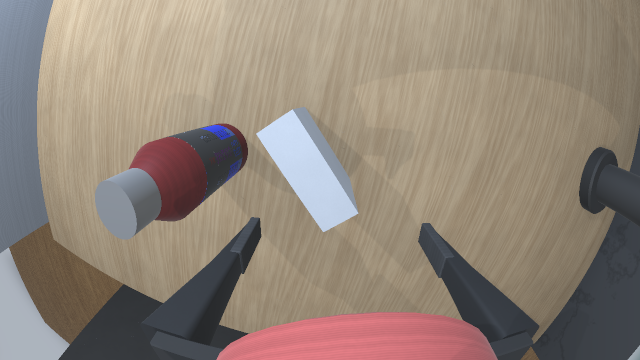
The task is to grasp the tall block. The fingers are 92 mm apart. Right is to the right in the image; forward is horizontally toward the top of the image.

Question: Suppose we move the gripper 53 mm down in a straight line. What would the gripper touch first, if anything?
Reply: Nothing
